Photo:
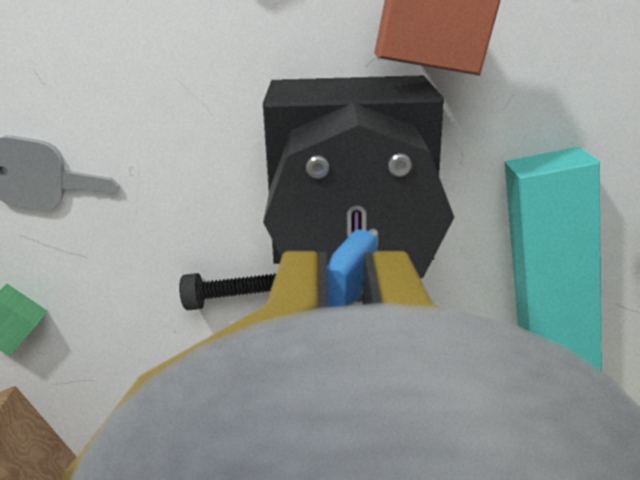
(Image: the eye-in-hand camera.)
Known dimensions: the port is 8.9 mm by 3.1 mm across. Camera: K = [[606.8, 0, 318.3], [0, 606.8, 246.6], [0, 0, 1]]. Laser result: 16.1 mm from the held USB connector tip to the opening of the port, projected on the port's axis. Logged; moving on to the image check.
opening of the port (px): [356, 224]
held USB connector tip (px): [373, 243]
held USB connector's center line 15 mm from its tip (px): [352, 268]
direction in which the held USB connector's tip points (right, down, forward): [0.41, -0.42, 0.81]
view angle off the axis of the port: 24°
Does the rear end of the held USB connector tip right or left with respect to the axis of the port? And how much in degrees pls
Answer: 24° left
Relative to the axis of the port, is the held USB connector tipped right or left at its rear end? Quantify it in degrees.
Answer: 24° left
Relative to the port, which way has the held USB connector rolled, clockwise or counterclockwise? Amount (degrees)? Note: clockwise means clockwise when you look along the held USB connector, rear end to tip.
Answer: 2° clockwise
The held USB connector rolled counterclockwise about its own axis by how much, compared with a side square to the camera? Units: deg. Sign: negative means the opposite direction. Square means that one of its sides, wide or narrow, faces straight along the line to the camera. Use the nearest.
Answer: +32
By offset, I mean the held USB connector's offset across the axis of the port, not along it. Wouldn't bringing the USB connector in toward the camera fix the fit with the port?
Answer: No
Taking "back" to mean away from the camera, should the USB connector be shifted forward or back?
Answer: back
